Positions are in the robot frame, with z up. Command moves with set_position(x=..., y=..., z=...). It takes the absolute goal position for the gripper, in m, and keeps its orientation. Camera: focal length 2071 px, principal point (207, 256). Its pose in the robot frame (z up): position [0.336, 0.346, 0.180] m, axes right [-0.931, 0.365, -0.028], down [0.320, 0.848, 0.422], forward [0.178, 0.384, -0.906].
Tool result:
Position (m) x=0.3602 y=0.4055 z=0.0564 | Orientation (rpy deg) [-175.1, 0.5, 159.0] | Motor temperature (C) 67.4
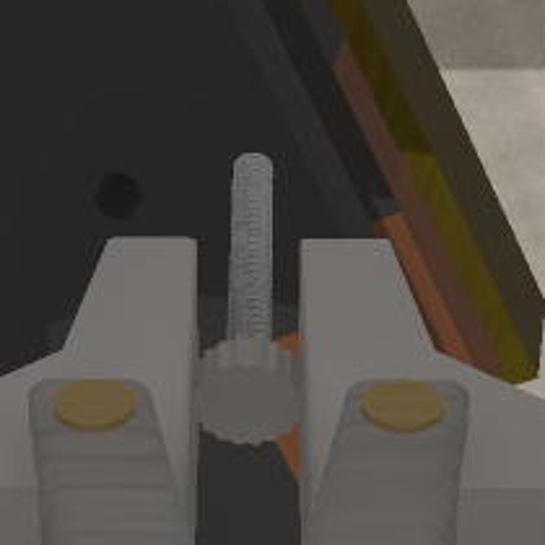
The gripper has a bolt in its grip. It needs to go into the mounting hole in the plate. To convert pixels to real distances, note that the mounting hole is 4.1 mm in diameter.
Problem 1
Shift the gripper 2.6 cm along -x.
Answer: set_position(x=0.3342, y=0.4055, z=0.0564)

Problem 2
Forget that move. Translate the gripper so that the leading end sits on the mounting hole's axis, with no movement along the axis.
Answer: set_position(x=0.3730, y=0.4071, z=0.0540)
